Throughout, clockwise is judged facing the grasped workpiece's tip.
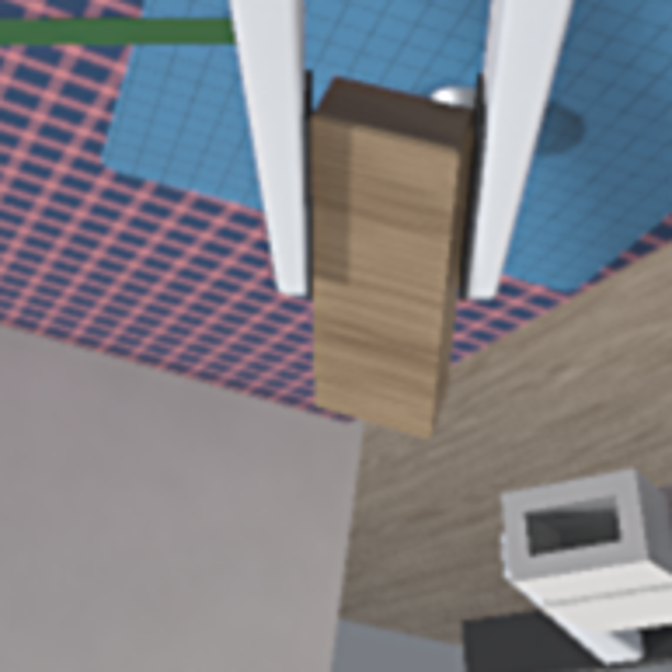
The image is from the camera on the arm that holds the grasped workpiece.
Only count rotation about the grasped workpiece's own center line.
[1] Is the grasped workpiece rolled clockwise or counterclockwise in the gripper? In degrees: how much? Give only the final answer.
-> 18° counterclockwise
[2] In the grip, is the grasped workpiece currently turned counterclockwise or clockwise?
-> counterclockwise
